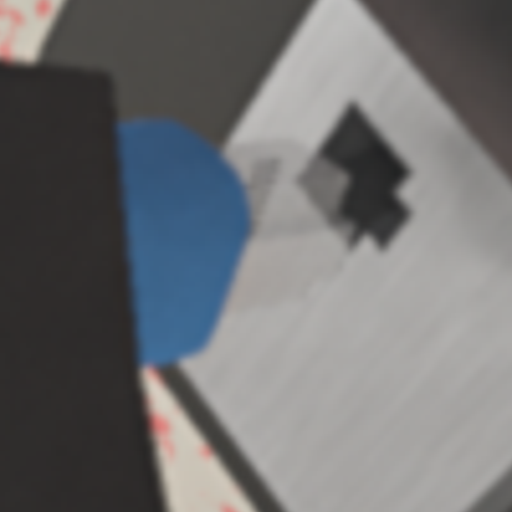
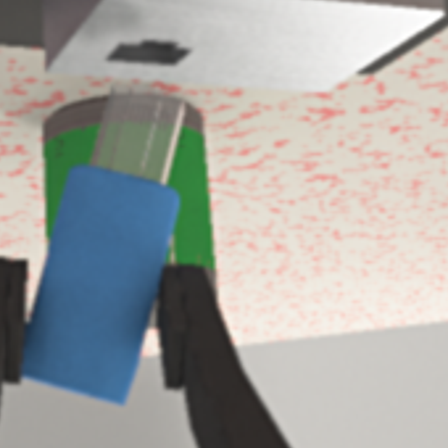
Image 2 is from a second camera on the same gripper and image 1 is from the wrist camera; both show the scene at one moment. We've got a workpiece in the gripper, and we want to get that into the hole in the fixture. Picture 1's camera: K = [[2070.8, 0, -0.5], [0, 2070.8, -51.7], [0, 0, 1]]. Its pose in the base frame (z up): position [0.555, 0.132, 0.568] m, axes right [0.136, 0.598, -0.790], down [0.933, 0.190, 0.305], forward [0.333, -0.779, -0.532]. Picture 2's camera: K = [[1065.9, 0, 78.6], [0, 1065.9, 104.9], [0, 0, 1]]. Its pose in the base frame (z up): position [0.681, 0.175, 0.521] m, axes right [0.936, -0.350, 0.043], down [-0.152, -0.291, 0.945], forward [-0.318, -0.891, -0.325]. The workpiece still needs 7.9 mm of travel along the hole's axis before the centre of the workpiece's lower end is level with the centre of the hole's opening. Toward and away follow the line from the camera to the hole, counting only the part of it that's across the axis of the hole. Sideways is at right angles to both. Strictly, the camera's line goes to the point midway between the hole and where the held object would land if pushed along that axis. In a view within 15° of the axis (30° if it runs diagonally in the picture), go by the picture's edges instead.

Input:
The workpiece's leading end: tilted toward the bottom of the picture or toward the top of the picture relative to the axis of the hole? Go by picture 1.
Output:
Down
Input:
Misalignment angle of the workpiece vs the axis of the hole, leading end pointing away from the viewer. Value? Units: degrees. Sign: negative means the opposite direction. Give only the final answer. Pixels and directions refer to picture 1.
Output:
14
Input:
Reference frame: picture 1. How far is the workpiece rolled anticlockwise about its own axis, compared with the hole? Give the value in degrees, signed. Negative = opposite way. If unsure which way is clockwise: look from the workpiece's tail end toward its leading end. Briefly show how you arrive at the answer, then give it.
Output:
Across its leading end, its midline runs from [278, 276] to [322, 156]
Matched to the hole, that would run from [261, 257] to [340, 175]
So it's rolled about 23° anticlockwise
=> 23
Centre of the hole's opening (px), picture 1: [352, 176]
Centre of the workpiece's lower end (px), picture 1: [300, 216]
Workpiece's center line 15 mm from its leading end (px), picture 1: [174, 238]
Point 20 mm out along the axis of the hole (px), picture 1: [178, 267]
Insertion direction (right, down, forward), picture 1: [0.79, -0.31, 0.53]
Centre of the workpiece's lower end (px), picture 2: [148, 96]
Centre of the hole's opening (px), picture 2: [148, 54]
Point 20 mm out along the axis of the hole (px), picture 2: [156, 170]
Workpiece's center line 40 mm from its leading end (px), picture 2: [84, 338]
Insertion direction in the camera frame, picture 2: [-0.04, -0.94, 0.33]
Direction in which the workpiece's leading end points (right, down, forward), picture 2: [0.26, -0.92, 0.28]
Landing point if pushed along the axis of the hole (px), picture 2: [145, 51]
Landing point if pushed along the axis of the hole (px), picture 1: [366, 182]
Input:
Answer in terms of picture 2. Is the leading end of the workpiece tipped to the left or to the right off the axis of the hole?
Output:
Right
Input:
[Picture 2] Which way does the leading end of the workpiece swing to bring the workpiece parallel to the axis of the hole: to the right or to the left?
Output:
Left
